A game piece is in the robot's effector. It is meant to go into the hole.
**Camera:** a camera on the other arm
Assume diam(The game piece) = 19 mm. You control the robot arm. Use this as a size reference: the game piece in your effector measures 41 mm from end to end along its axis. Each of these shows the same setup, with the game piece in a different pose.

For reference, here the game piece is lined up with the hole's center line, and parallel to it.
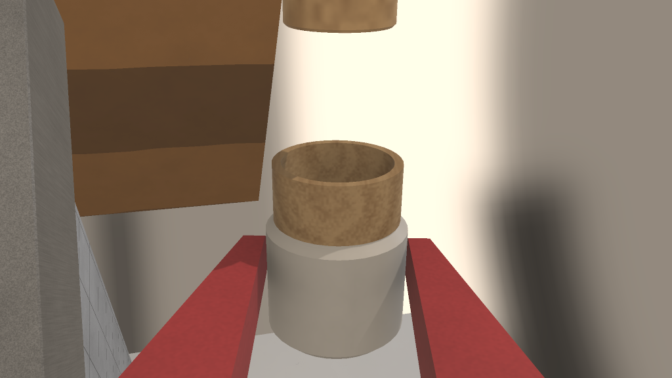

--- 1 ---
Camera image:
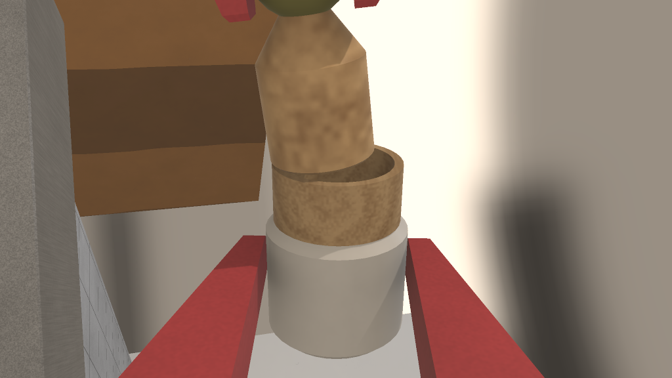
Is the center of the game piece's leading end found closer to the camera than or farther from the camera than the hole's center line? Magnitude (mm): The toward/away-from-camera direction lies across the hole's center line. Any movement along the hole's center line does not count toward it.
closer, 0.2 mm

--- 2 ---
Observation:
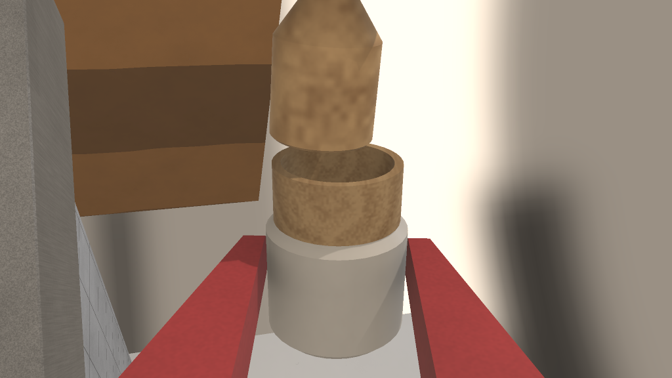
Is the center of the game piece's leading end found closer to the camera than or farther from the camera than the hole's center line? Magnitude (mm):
farther, 2.1 mm

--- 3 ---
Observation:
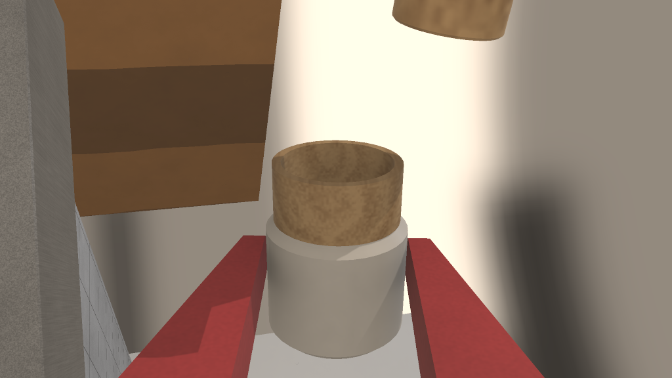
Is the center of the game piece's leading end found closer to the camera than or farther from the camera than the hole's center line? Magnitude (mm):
farther, 2.2 mm

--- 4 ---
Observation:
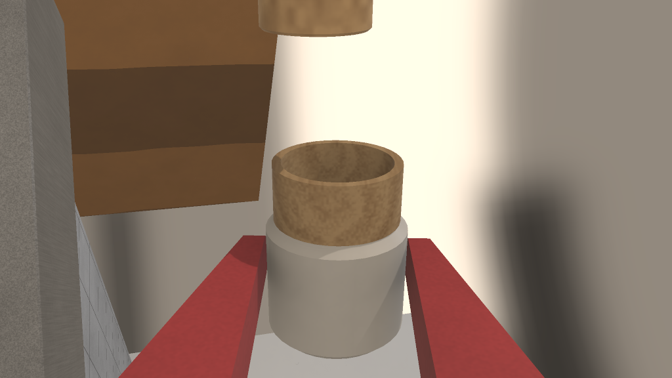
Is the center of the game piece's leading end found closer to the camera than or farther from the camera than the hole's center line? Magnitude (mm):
closer, 0.1 mm

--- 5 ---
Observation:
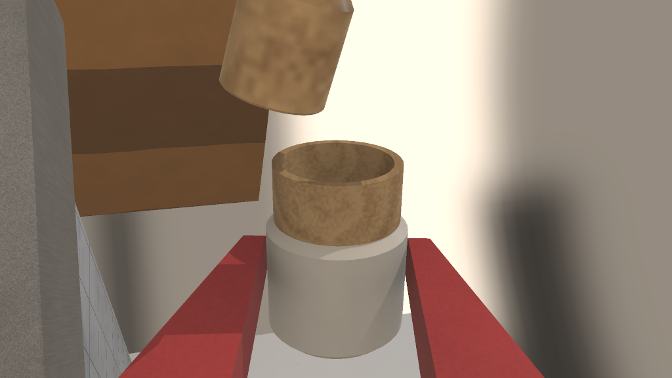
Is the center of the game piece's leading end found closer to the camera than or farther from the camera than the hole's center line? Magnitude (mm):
farther, 0.6 mm

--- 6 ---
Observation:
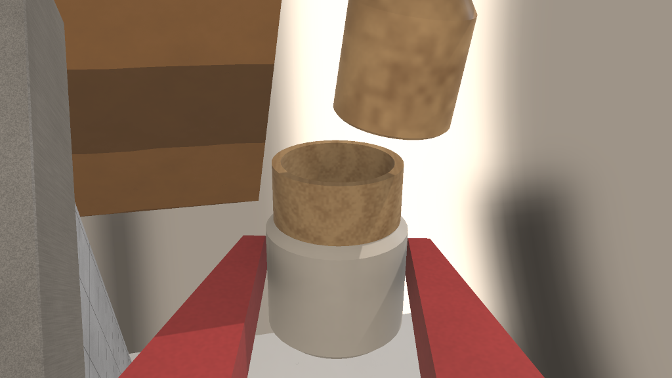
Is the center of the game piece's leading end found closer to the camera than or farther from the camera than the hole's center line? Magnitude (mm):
closer, 9.7 mm

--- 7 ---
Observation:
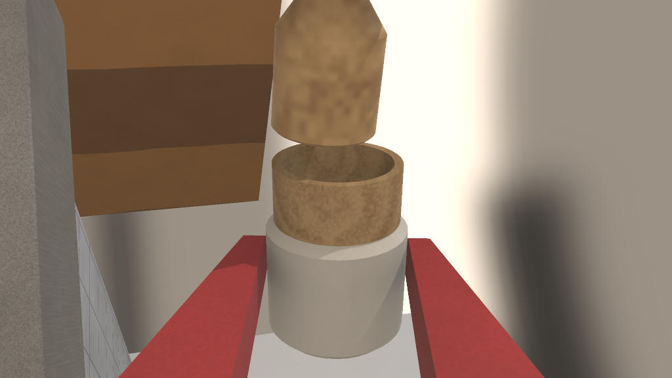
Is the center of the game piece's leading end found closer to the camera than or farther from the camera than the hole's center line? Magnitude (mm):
farther, 1.2 mm
